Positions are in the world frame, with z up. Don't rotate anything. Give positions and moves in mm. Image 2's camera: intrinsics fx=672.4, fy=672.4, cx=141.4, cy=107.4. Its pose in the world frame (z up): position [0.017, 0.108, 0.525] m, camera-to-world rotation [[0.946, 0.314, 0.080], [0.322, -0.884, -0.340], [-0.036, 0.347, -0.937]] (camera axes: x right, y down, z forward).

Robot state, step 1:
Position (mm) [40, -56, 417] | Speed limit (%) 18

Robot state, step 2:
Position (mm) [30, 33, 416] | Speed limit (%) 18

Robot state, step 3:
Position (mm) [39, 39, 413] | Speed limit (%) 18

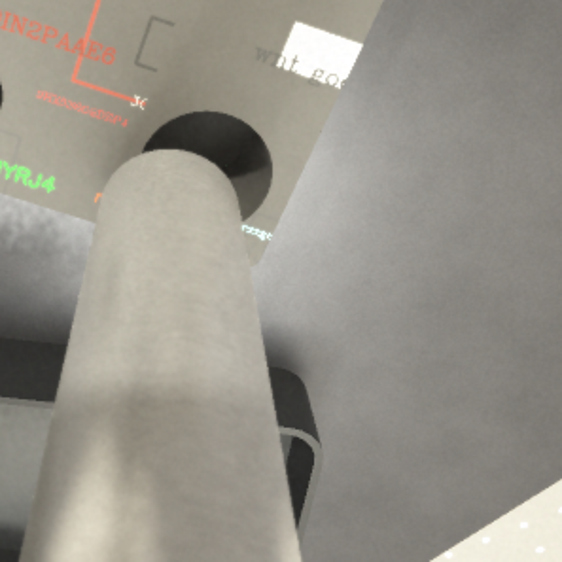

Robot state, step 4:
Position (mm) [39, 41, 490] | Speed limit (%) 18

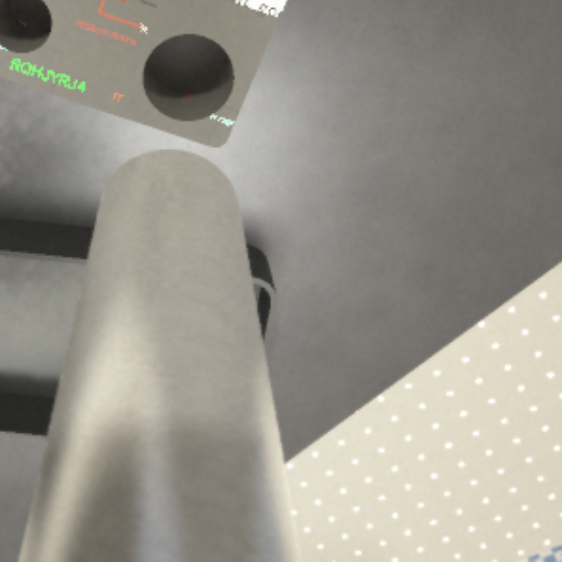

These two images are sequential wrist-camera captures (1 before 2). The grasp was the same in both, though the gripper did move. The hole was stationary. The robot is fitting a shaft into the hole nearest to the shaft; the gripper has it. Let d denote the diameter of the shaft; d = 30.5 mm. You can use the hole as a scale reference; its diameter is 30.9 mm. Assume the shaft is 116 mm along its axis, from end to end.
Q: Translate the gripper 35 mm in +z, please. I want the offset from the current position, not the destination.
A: [0, 0, 35]
